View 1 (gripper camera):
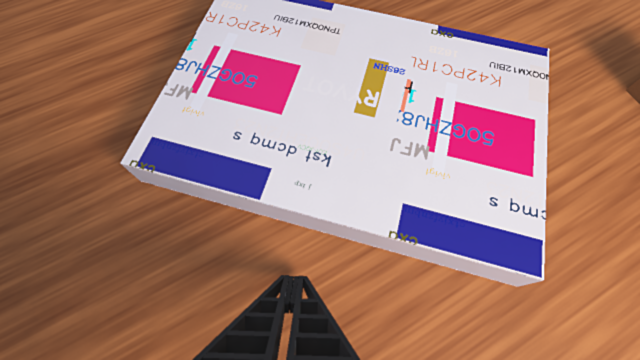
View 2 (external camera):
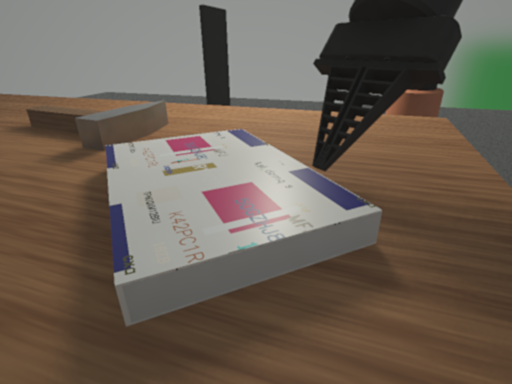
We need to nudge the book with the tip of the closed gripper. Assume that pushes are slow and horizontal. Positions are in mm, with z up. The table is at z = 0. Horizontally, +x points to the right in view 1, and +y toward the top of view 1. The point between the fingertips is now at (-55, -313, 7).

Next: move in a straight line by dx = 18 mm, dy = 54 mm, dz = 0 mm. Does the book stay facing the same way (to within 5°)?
Yes
